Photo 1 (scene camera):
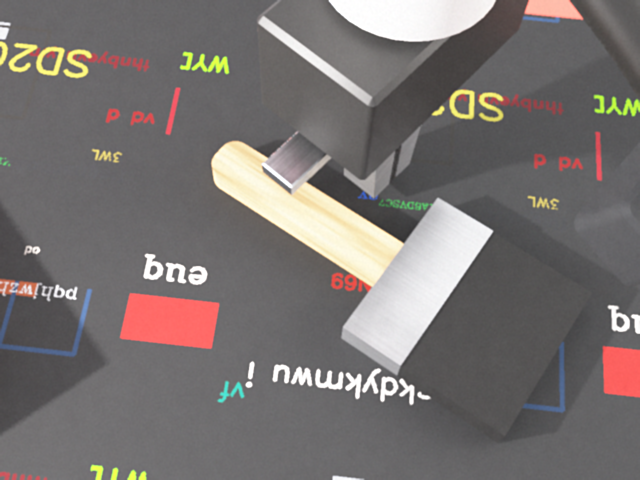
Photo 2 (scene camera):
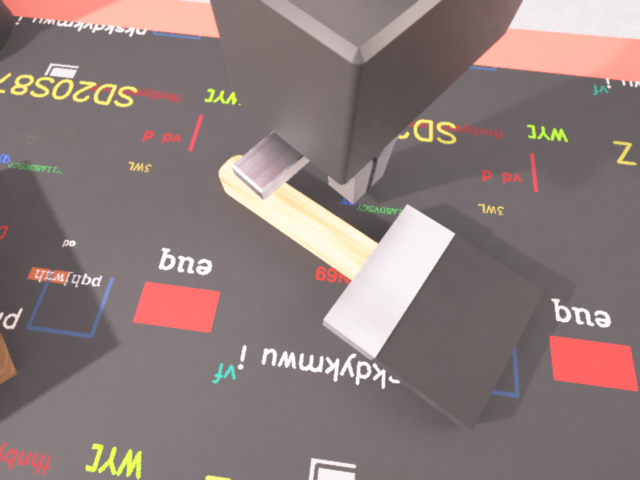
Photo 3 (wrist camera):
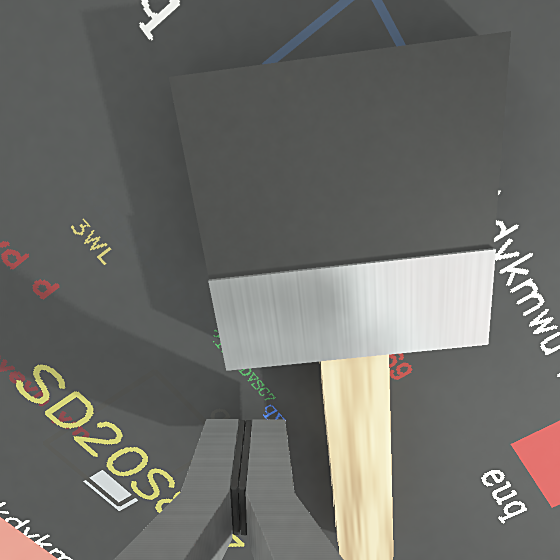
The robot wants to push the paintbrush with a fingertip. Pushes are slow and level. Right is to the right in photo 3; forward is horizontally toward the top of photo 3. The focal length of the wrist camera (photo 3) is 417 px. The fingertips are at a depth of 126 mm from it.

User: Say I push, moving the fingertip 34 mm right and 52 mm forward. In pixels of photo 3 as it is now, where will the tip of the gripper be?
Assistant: (372, 283)

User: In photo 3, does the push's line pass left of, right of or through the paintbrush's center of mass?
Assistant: Through it

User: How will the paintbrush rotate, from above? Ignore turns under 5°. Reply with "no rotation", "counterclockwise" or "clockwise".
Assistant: no rotation
